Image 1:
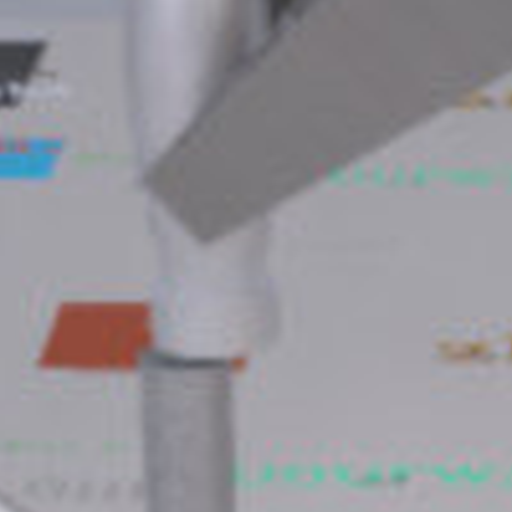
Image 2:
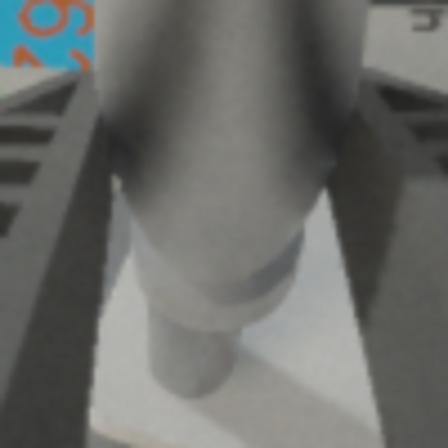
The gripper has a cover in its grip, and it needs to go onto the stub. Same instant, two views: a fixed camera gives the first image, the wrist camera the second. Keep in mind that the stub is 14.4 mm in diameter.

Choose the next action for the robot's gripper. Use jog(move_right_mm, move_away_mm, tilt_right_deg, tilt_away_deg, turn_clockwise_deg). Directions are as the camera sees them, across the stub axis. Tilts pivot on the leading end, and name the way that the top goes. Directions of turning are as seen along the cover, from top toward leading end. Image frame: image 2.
jog(-1.8, 4.7, 1, -1, 0)
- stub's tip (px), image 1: x=185, y=355
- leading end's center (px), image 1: x=216, y=339
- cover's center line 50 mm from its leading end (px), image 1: x=198, y=21
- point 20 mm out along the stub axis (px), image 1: x=181, y=230
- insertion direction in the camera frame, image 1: [-0.02, 0.91, 0.41]
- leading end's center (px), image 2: x=215, y=257
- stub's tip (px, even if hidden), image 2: x=203, y=227
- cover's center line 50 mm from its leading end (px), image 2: x=229, y=28
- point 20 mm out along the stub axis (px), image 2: x=209, y=158
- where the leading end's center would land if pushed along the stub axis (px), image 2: x=214, y=263
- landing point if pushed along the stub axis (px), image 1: x=217, y=352
